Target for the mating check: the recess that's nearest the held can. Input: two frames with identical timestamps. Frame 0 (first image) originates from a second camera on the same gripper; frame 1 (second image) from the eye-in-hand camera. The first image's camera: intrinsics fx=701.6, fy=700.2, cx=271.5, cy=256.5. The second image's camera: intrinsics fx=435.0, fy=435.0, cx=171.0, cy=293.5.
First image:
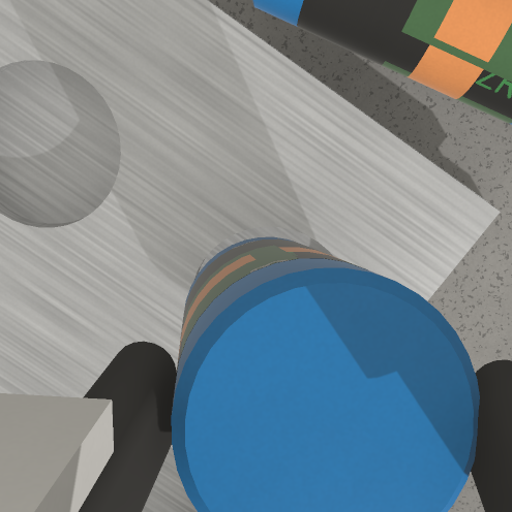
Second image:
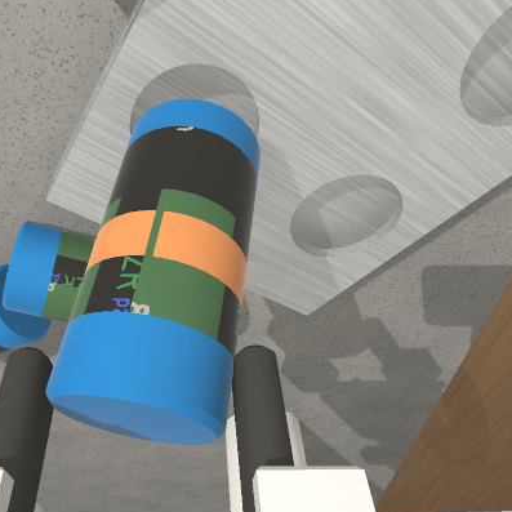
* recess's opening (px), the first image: (270, 305)
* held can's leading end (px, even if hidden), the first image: (266, 318)
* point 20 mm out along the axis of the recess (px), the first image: (264, 328)
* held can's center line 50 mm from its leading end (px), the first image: (289, 356)
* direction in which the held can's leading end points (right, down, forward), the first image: [-0.11, -0.08, 0.99]
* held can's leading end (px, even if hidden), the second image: (195, 152)
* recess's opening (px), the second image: (194, 130)
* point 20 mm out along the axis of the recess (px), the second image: (195, 161)
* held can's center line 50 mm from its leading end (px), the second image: (168, 267)
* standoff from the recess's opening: 13.5 mm
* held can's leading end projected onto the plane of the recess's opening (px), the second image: (194, 132)
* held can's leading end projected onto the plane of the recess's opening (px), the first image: (270, 303)

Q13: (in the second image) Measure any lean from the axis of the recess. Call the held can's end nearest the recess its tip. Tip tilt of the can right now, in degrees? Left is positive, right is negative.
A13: -11°

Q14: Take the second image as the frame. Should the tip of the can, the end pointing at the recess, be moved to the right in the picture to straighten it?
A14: No

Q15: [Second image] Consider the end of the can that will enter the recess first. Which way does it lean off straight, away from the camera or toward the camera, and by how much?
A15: Toward the camera, 10°
